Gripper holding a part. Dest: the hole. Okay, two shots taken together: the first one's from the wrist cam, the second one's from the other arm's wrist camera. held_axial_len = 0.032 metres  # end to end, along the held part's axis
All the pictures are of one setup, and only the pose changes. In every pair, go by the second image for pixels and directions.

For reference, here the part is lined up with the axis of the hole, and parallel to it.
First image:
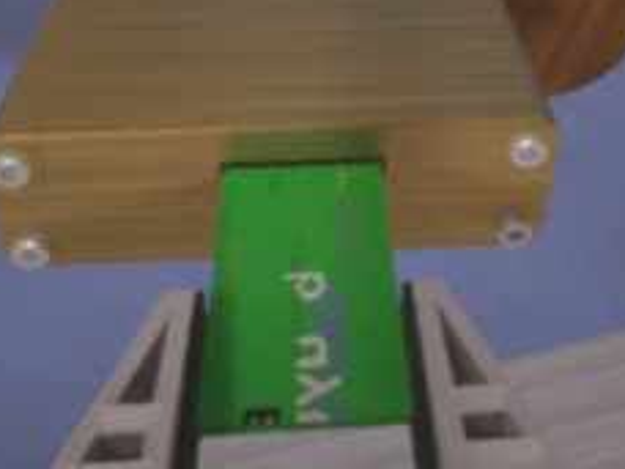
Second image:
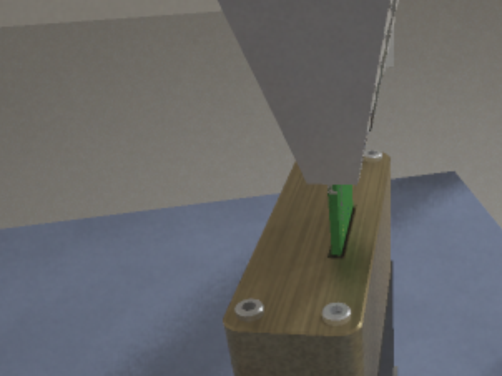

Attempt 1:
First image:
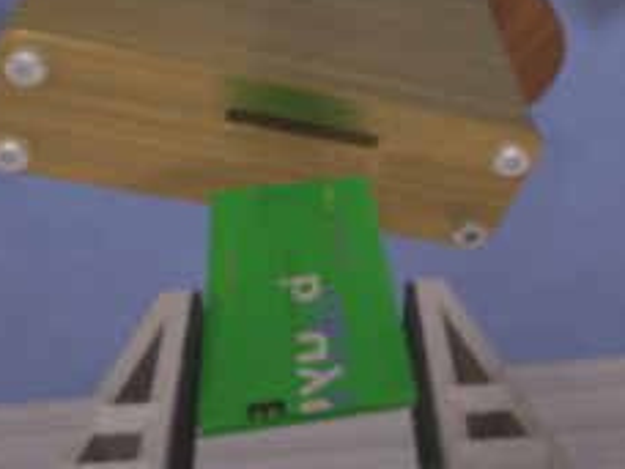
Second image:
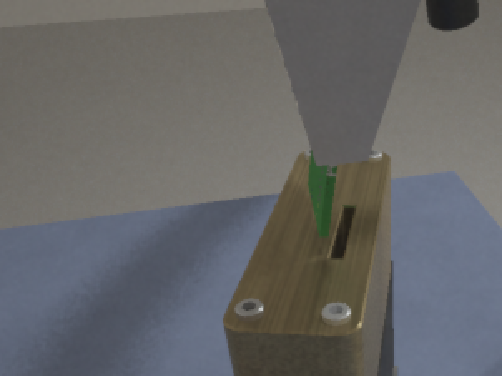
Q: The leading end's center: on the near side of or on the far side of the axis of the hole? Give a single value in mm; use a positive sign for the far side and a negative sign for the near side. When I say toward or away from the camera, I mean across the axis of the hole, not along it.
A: 1.4

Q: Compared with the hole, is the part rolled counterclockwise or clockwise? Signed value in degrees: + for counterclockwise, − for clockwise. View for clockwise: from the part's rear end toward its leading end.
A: 16.9

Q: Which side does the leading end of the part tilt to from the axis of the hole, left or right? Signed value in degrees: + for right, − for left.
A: -9.3

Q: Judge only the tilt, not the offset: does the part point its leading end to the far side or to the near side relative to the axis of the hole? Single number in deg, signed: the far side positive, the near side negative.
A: 3.3
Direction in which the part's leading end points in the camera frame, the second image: [-0.15, 0.78, 0.61]

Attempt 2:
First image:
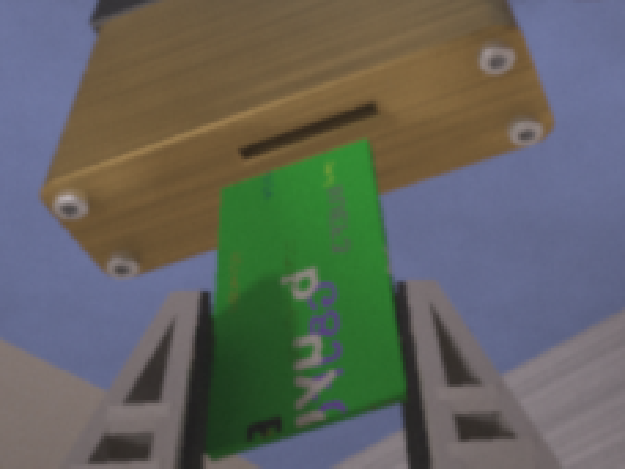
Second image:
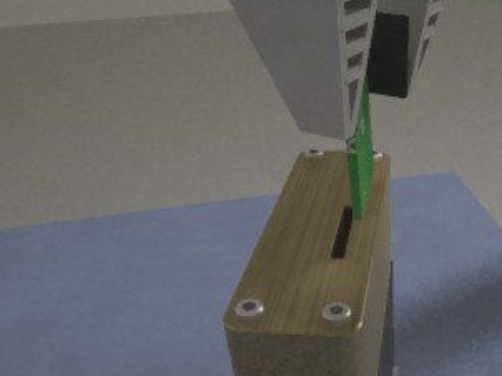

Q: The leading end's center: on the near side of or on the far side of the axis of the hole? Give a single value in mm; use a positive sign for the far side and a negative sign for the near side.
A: -0.9

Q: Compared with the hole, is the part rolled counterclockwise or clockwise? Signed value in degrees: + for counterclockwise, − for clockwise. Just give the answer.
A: -0.9

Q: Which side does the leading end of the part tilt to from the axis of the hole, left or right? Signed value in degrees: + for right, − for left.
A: 2.3

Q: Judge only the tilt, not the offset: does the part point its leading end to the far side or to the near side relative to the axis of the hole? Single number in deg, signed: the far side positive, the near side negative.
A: 0.6
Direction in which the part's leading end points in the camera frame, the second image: [0.06, 0.81, 0.59]
